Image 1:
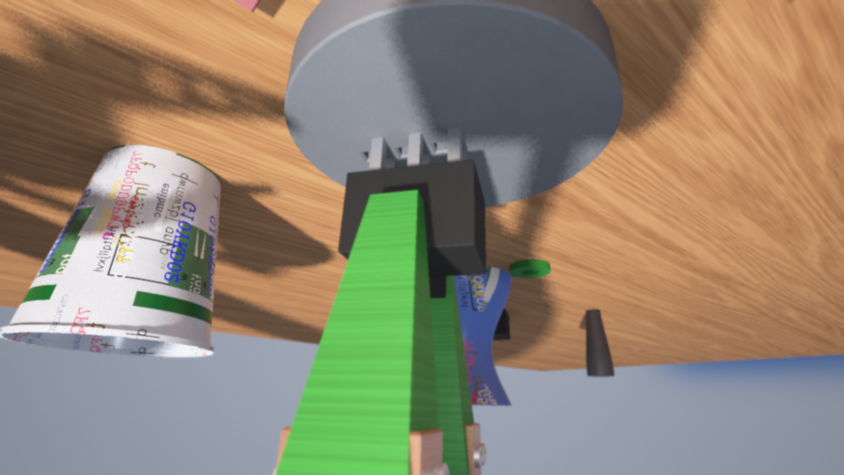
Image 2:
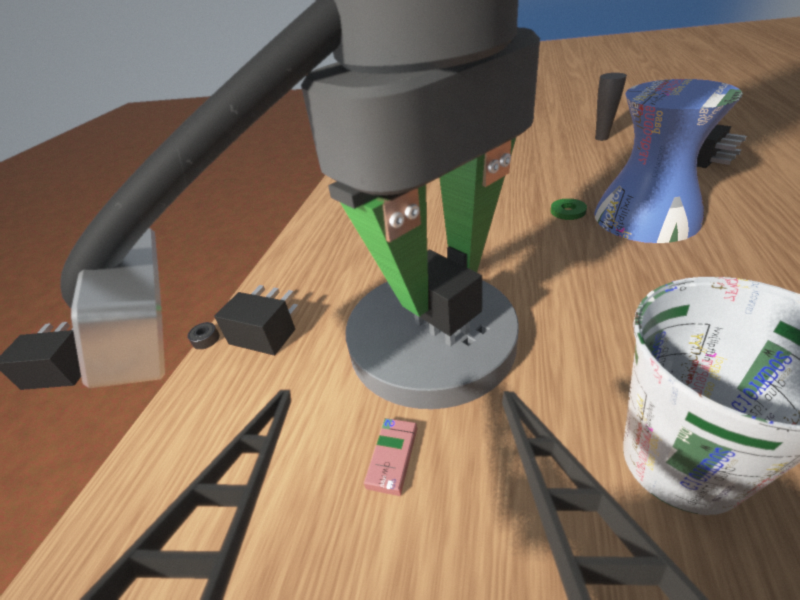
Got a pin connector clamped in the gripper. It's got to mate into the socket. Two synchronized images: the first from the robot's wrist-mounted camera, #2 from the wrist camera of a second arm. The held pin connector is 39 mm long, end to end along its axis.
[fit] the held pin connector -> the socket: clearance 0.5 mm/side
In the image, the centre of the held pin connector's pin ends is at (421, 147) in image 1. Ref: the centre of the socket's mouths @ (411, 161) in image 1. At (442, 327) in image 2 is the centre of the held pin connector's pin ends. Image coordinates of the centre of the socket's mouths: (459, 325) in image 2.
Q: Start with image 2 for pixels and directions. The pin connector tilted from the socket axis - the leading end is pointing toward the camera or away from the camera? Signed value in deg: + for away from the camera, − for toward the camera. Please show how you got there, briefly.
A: If it were straight, the pin connector would be seen about 46° from end-on
It's seen about 45° from end-on
Its tail end leans 46 - 45 = 1° toward the camera, so its leading end points away from the camera
Final answer: 1
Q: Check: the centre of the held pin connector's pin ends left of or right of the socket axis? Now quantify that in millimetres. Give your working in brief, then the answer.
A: Leading end at (442, 327), socket at (459, 325)
Gap along the axis ≈ 0.4 mm
Pushed straight in, it lands at (442, 327)
Its miss has a component of 17.2 px left
Scale that way ≈ 1.77 px/mm
Offset = 17.2 / 1.77 = 9.7 mm
Final answer: Left, 9.7 mm
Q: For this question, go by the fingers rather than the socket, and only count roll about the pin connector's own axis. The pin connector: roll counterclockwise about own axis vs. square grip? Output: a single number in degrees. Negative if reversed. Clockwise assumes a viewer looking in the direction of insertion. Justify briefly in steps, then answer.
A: Across its leading end, its midline runs from (432, 334) to (451, 320)
Square in the fingers, that would run from (432, 334) to (451, 320)
So it's rolled about 0°
Final answer: 0
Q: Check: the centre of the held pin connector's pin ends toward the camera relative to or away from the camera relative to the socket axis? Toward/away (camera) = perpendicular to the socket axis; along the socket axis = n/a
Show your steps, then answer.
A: Image 2: leading end at (442, 327), socket at (459, 325)
Image 1: leading end at (421, 147), socket at (411, 161)
Let g be the gap along the axis, d the offset away from image 2's camera, and s the offset to the right in image 2
s ≈ -9.7 mm
In image 2 it looks -1.1 mm out along the axis: 0.73 g + 0.69 d + 0.02 s = -1.1
In image 1 it looks 3.0 mm across the axis (right is positive): 0.88 d - 0.47 s = 3.0
Solving: g = 0.4 mm, d = -1.8 mm
Final answer: Toward
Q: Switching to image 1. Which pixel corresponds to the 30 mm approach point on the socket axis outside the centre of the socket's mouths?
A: (407, 244)
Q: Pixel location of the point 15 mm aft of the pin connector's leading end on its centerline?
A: (419, 189)
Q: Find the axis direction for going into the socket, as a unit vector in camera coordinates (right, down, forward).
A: [0.03, -0.93, 0.37]
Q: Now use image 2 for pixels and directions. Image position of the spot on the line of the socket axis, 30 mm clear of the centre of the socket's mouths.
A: (457, 283)
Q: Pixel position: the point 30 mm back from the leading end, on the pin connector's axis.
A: (439, 286)
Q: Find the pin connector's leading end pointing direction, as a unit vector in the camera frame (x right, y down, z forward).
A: [0.13, 0.75, 0.64]
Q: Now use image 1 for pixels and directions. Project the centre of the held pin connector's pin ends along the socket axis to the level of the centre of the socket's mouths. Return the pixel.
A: (421, 146)
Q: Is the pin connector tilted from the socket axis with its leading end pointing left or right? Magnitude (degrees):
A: Right, 1 degree
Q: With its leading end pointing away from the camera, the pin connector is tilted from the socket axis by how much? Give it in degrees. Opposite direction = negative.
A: 1
